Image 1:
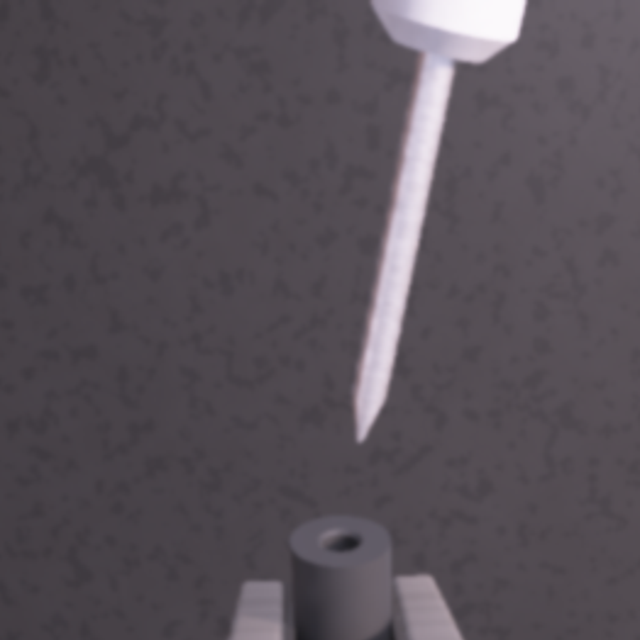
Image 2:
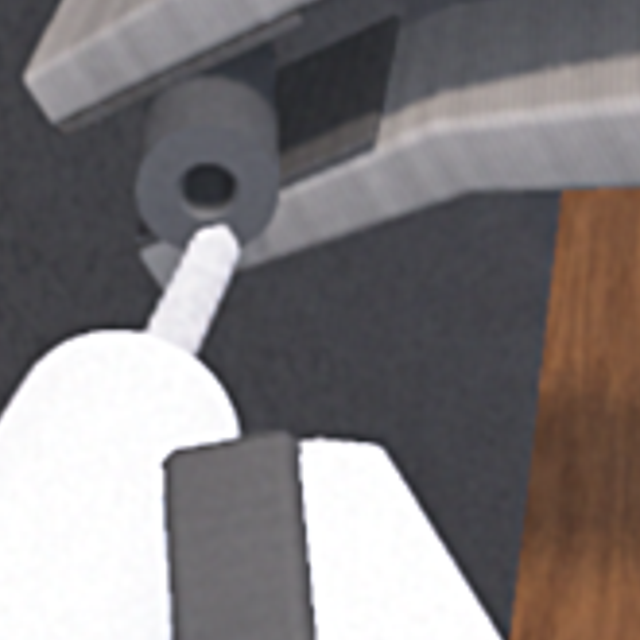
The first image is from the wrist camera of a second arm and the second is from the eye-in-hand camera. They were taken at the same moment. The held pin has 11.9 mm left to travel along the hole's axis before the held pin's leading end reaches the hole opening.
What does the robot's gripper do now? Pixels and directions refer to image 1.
Tilt the held pin's rear end 11 degrees left and 3 degrees to the near side, pivoting on its tip. Shift the held pin 1.9 mm left and 2.4 mm to the far side. Then guide it straight in.
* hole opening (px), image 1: [340, 540]
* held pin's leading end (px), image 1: [359, 440]
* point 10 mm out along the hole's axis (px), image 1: [338, 448]
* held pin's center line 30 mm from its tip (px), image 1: [430, 88]
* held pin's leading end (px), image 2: [224, 230]
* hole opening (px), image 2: [207, 190]
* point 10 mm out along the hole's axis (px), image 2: [205, 255]
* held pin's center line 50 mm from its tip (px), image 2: [57, 582]
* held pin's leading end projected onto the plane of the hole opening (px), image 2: [225, 154]
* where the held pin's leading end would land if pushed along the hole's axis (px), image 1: [360, 552]
